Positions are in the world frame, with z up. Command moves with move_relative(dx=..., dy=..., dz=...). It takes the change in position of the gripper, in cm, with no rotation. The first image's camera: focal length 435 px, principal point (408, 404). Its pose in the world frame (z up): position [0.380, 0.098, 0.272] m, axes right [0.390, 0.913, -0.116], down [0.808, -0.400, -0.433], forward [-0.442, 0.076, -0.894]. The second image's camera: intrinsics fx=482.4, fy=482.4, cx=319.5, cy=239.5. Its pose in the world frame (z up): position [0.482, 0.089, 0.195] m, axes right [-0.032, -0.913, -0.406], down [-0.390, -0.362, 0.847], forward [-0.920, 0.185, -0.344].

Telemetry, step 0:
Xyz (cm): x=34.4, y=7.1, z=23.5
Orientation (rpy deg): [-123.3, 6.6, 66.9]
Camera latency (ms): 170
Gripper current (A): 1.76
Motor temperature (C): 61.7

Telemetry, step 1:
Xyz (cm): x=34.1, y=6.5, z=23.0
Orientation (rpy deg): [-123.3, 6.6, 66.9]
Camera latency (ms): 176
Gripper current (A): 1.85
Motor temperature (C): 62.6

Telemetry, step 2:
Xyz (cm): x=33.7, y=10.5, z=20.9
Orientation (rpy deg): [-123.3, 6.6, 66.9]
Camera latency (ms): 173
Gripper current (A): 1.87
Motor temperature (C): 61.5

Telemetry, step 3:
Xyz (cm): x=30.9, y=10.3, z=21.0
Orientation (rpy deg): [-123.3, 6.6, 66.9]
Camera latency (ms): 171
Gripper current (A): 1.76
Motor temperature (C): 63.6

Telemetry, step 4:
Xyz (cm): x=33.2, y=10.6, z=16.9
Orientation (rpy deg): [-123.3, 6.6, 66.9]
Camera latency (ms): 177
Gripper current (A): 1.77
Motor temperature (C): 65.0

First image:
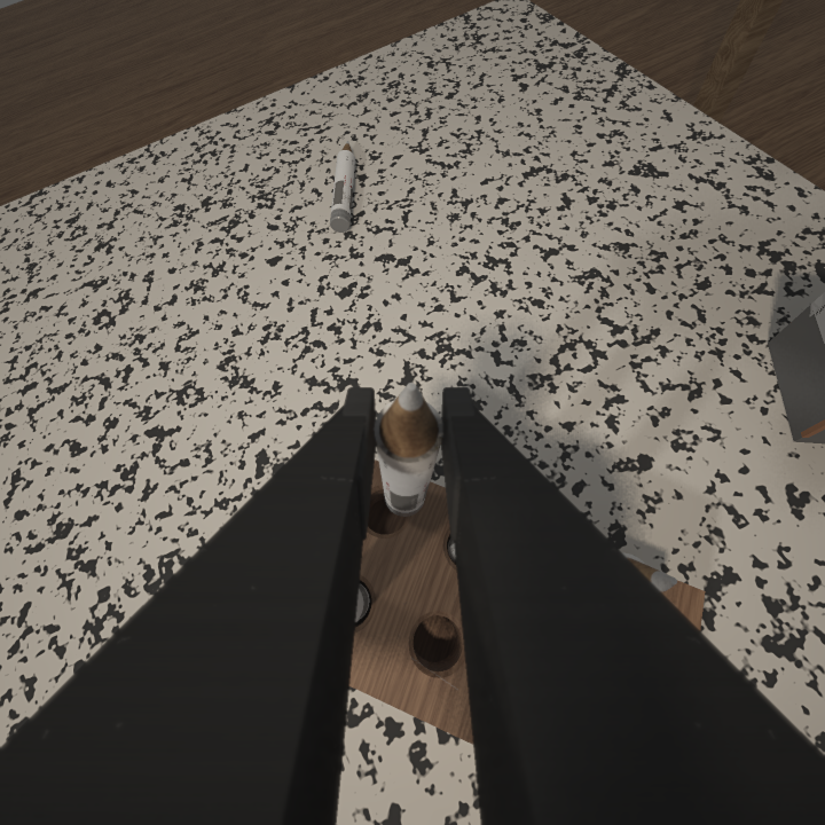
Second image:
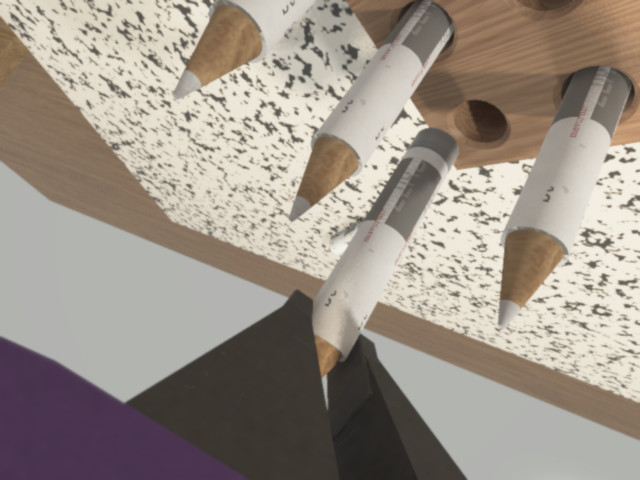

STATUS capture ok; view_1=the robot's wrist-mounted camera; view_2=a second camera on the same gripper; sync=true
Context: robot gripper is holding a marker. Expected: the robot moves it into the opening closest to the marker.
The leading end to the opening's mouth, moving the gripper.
move_relative(dx=-0.2, dy=-1.1, dz=-1.5)

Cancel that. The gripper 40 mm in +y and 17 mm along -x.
move_relative(dx=-1.7, dy=4.0, dz=0.0)

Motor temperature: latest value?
65.0 C

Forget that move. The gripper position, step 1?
x=34.1, y=6.5, z=23.0
